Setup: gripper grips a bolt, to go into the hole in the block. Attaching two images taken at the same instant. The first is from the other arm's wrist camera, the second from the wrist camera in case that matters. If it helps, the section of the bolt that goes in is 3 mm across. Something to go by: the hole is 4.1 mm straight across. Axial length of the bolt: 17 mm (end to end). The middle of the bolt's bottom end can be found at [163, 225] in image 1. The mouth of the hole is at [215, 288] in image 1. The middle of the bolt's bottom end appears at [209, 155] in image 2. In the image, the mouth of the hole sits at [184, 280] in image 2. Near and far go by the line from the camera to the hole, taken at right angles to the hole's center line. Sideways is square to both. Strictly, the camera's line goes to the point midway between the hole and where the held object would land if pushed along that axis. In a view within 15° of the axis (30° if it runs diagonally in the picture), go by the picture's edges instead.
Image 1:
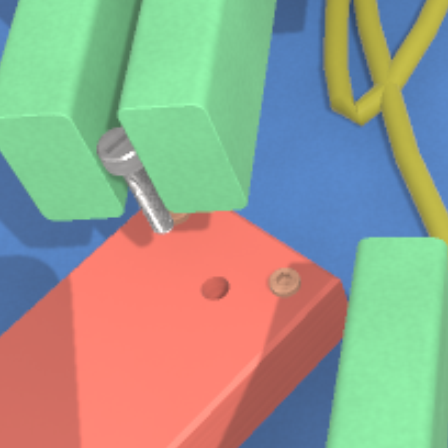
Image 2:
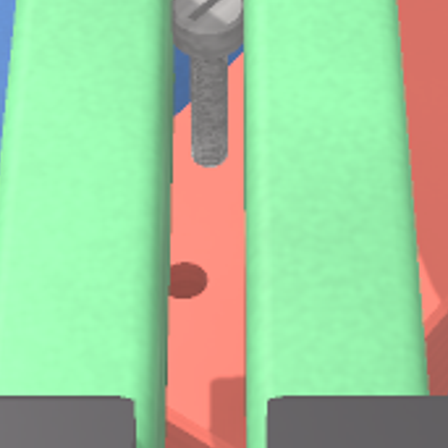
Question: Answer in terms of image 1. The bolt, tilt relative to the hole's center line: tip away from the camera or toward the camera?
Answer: toward

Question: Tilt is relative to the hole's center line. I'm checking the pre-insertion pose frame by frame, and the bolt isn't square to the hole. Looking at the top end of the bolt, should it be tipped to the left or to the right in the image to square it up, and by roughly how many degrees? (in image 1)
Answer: To the right, about 2°

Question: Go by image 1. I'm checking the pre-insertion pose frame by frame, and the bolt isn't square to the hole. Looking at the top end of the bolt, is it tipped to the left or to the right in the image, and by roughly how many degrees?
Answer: To the left, about 2°

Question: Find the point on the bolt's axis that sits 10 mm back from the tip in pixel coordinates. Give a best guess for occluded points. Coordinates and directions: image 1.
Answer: [137, 177]

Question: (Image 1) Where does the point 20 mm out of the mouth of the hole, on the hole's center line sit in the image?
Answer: [175, 202]

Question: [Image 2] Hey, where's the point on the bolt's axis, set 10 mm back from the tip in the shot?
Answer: [208, 67]

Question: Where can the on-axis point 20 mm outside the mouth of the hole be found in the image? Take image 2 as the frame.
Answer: [169, 116]

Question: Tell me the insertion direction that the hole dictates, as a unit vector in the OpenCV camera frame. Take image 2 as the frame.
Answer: [0.04, 0.71, 0.70]

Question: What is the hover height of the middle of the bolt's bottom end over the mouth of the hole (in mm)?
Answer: 15

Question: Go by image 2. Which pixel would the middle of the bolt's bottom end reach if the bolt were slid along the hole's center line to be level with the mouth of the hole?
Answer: [218, 278]

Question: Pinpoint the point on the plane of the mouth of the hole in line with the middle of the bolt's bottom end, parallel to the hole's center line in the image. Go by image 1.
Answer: [194, 289]
